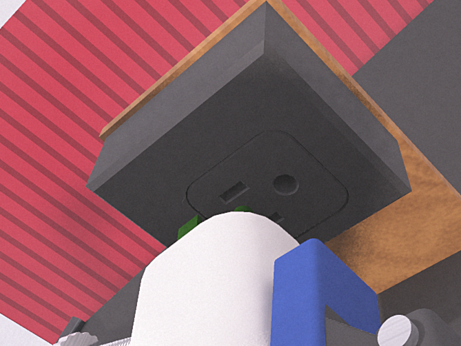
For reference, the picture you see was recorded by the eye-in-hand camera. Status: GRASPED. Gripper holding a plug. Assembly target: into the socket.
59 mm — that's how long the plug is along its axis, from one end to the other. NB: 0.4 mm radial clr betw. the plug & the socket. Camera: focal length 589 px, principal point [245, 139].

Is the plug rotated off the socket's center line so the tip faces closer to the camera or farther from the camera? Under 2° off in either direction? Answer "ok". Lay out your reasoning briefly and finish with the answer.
Tip at [225, 226]
30 mm back along its center line: [224, 325]
If it were straight, that would be at [213, 332]
The difference has a component of 6.9 px closer to the camera
At about 3.34 px/mm, that's 6.9 / 3.34 = 2.1 mm
Its tail end leans asin(2.1 / 30) = 4° that way, so its tip points farther from the camera
Answer: farther
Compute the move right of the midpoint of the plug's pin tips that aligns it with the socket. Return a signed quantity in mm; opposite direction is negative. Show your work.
Tip at [225, 226], socket at [266, 197]
Gap along the axis ≈ 6.6 mm
Pushed straight in, it lands at [227, 207]
Its miss has a component of 38.9 px left
Scale that way ≈ 4.12 px/mm
Offset = 38.9 / 4.12 = 9.4 mm
Answer: +9.4
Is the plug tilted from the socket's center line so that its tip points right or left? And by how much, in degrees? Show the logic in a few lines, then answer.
Tip at [225, 226]
30 mm back along its center line: [224, 325]
If it were straight, that would be at [213, 332]
The difference has a component of 10.8 px right
At about 5.19 px/mm, that's 10.8 / 5.19 = 2.1 mm
Its tail end leans asin(2.1 / 30) = 4° that way, so its tip points left
Answer: 4° left
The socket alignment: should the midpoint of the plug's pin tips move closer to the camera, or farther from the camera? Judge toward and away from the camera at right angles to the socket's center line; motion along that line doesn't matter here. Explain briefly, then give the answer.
Tip at [225, 226], socket at [266, 197]
Gap along the axis ≈ 6.6 mm
Pushed straight in, it lands at [227, 207]
Its miss has a component of 12.9 px farther from the camera
Scale that way ≈ 3.15 px/mm
Offset = 12.9 / 3.15 = 4.1 mm
Answer: closer
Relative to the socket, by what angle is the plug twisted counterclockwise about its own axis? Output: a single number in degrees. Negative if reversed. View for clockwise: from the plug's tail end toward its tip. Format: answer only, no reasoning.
0
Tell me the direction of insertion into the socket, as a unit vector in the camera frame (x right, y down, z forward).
[0.05, -0.56, 0.82]
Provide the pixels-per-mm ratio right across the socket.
4.2
